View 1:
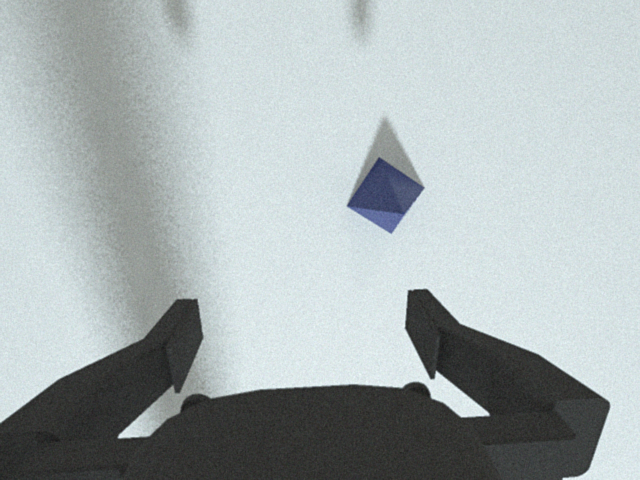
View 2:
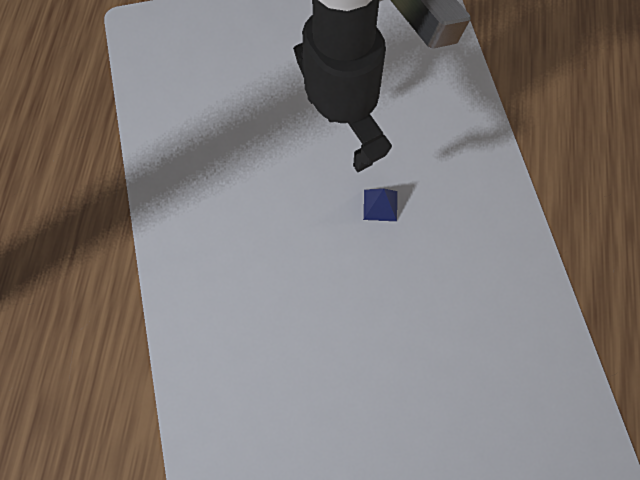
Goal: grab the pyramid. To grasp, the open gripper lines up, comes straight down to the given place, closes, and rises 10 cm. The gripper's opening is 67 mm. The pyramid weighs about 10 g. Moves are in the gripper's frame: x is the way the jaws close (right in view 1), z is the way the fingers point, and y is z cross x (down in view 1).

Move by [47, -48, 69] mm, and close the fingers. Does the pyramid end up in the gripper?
No.
